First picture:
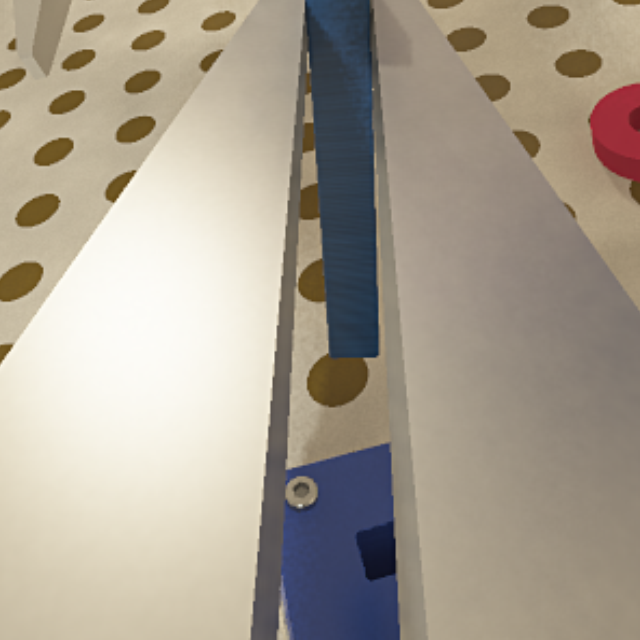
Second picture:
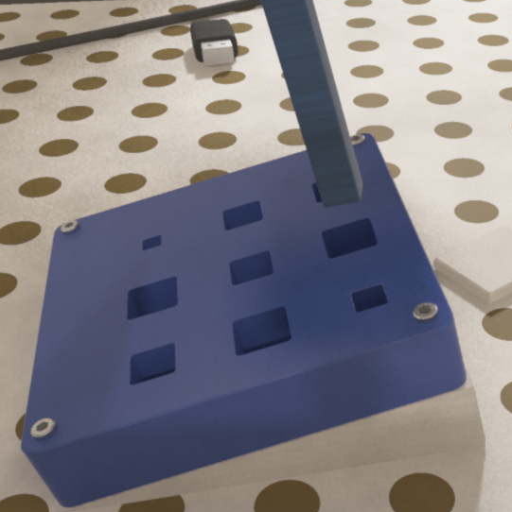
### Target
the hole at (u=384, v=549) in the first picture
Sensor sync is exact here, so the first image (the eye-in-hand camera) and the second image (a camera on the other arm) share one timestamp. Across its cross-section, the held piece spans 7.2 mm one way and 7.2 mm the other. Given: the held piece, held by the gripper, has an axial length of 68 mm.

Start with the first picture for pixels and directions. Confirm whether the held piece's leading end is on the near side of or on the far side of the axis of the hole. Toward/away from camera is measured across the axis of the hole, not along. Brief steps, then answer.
The first picture: tip at (354,336), hole at (384,549)
The second picture: tip at (343,194), hole at (369,297)
Let g be the gap along the axis, d the offset away from the first picture's camera, and s the offset to the right in the first picture
s ≈ -3.1 mm
In the first picture it looks 26.1 mm out along the axis: 0.51 g + 0.86 d + 0.02 s = 26.1
In the second picture it looks 20.2 mm out along the axis: 0.79 g - 0.6 d + 0.13 s = 20.2
Solving: g = 33.9 mm, d = 10.3 mm
So: far side
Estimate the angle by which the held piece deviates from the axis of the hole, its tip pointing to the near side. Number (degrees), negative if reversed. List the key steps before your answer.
If it were straight, the held piece would be seen about 41° from end-on
It's seen about 40° from end-on
Its tail end leans 41 - 40 = 1° to the near side, so its tip points to the far side
So: -1
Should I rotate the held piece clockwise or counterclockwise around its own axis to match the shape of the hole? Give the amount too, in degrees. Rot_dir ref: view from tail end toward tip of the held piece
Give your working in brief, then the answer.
Across its tip, its midline runs from (329,337) to (378,336)
Matched to the hole, that would run from (330,342) to (377,331)
So it's rolled about 14° clockwise
So: 14° counterclockwise
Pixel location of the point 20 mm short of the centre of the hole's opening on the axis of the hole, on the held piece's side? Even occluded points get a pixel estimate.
(381,464)
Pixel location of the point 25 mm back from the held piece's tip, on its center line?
(347,205)
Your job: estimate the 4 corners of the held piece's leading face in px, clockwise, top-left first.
(329,317), (377,316), (379,357), (329,358)
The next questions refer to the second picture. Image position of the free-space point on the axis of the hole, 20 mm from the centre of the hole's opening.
(348,225)
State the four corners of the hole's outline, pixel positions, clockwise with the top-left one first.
(350,292), (381,283), (388,302), (356,312)
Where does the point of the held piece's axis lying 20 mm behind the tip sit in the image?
(316,100)
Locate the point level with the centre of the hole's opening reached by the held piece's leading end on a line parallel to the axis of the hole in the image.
(381,326)
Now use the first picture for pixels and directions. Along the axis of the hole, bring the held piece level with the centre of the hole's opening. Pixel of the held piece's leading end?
(362,485)
